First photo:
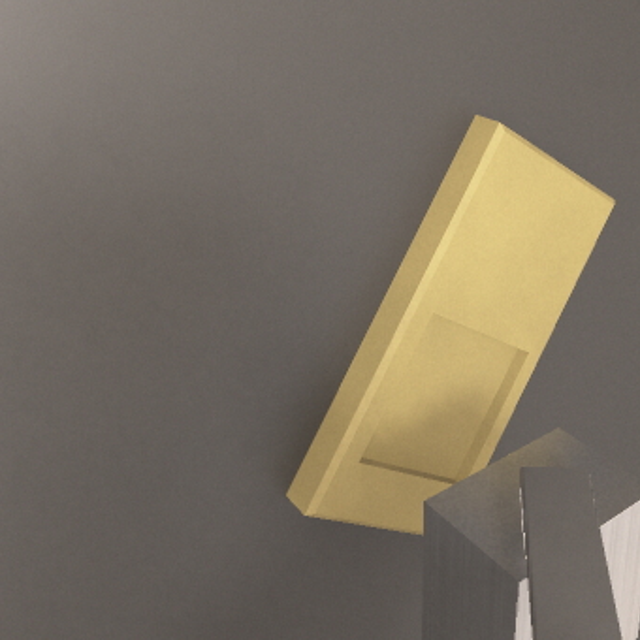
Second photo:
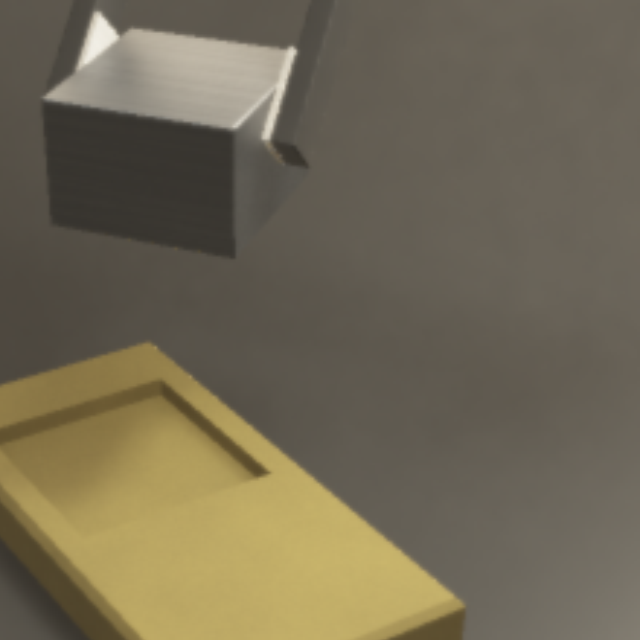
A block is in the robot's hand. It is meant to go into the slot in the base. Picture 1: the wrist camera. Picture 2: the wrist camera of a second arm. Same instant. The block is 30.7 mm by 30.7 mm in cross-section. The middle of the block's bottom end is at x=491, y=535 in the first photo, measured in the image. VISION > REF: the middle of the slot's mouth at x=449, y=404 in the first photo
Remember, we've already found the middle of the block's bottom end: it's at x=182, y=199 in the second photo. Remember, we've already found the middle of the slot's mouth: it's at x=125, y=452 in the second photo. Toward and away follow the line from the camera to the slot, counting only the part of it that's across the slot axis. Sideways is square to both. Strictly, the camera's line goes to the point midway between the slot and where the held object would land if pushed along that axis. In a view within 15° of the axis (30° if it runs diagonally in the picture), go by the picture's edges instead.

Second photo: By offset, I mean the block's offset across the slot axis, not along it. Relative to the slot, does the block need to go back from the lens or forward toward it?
Forward toward the lens, 17.8 mm.
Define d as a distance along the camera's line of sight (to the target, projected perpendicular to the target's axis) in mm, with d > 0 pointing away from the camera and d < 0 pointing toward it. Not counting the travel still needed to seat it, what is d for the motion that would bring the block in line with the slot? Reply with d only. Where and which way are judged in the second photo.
-17.8
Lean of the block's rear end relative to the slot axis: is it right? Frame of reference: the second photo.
no
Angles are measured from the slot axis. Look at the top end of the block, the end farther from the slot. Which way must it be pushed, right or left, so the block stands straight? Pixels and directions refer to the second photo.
Right
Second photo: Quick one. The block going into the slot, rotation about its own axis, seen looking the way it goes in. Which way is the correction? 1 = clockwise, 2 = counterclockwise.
1
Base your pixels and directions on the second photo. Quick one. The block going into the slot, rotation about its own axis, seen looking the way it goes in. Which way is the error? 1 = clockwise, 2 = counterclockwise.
2
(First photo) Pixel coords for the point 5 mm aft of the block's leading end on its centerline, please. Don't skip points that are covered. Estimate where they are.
x=511, y=552
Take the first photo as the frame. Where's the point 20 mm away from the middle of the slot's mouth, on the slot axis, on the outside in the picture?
x=512, y=450
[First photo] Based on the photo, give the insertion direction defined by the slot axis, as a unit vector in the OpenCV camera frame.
[-0.59, -0.26, 0.76]
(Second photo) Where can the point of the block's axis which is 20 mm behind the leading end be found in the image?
x=179, y=80
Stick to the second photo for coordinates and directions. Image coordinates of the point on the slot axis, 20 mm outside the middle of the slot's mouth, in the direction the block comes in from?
x=124, y=344
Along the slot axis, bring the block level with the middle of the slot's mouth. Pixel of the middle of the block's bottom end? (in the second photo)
x=180, y=394
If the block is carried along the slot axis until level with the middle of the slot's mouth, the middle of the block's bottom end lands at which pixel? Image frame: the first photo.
x=372, y=435
